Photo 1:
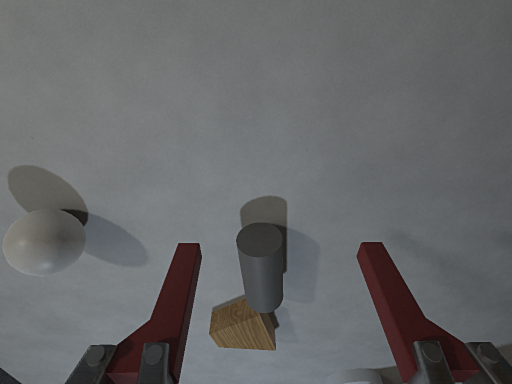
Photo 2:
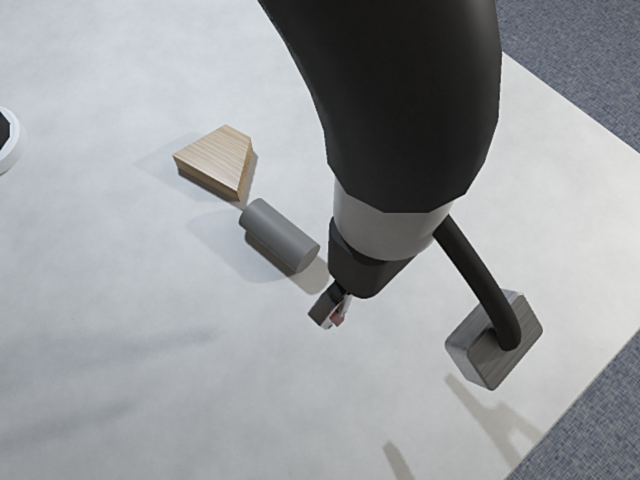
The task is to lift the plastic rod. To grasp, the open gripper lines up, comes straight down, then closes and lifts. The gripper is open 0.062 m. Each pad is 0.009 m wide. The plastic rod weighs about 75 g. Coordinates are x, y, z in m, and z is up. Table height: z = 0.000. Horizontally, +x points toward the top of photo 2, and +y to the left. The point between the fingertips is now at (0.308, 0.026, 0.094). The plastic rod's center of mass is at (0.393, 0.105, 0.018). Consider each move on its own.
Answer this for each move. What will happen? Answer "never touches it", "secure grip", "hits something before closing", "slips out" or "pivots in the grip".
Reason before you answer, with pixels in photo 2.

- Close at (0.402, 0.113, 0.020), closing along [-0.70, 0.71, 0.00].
Open fingertips: (249, 246) and (294, 208)
Their height above the table: 0.020 m
Way in: clear.
The fingers overlap it by 0.017 m from their tips.
Width at the pads: 0.036 m
Once gripped, the pads press on it about 5° from head-on.
Weight: about 75 g
Center of mass: (279, 235), 0.011 m horizontally from the middle of where it's gripped
The pads can hold that.
Answer: secure grip

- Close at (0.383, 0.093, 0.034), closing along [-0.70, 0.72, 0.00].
Open fingertips: (266, 258) and (312, 218)
Their height above the table: 0.034 m
Way in: clear.
The fingers overlap it by 0.003 m from their tips.
They meet a corner or a slope.
That's too steep for friction to hold.
Answer: slips out

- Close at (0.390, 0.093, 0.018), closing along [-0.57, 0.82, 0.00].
Open fingertips: (265, 253) and (315, 222)
Their height above the table: 0.018 m
Way in: clear.
The fingers overlap it by 0.018 m from their tips.
Width at the pads: 0.039 m
Once gripped, the pads press on it about 15° from head-on.
Weight: about 75 g
Center of mass: (279, 235), 0.010 m horizontally from the middle of where it's gripped
The pads can hold that.
Answer: secure grip
